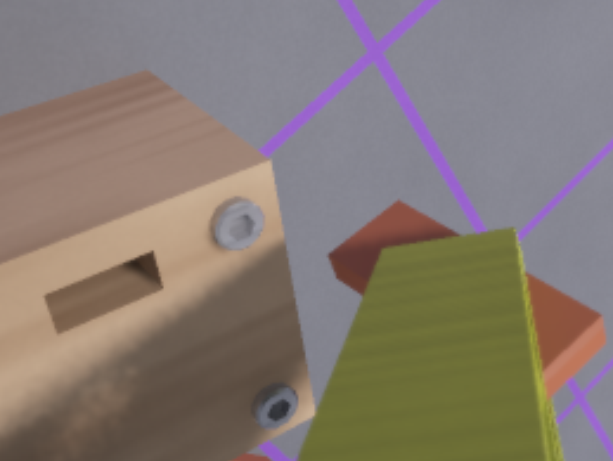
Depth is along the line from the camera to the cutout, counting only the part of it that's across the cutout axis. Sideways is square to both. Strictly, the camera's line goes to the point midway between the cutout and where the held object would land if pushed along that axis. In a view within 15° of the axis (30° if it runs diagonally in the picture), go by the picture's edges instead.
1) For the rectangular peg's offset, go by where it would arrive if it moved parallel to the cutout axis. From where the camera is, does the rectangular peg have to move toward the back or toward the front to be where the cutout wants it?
front
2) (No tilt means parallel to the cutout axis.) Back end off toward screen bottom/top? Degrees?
Toward screen top, 4°
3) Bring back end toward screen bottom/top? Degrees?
Toward screen bottom, 4°
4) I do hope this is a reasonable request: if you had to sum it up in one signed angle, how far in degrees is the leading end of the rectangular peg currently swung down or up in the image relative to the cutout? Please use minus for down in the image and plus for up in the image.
-4°
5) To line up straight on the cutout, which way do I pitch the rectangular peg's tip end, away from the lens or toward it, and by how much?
Away from the lens, 4°
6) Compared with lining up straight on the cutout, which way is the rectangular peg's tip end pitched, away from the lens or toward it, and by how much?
Toward the lens, 4°
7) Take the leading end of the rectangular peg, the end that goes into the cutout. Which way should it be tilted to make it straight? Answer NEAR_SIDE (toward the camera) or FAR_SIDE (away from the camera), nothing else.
FAR_SIDE
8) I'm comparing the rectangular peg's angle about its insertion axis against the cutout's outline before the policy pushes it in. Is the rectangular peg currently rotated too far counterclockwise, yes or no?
Yes.
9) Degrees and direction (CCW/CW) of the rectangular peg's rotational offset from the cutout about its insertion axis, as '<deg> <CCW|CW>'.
12 CCW
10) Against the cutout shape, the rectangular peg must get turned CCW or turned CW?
CW
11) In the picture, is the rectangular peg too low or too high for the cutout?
It's too high in the picture.
